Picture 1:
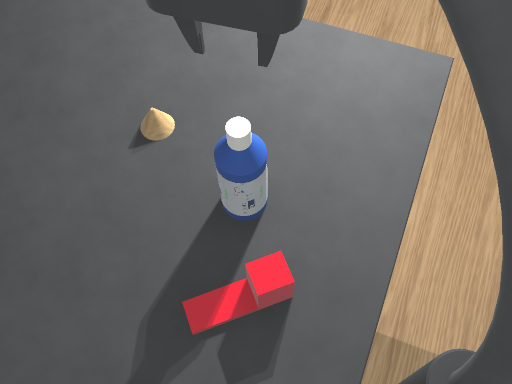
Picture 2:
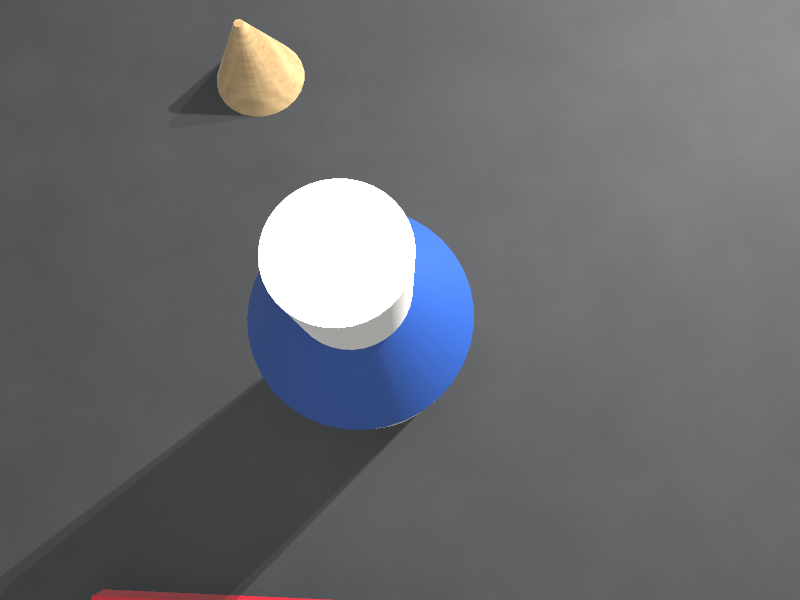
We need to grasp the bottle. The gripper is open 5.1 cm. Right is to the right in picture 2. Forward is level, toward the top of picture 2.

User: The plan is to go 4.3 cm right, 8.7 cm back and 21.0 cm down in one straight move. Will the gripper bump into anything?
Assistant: No.
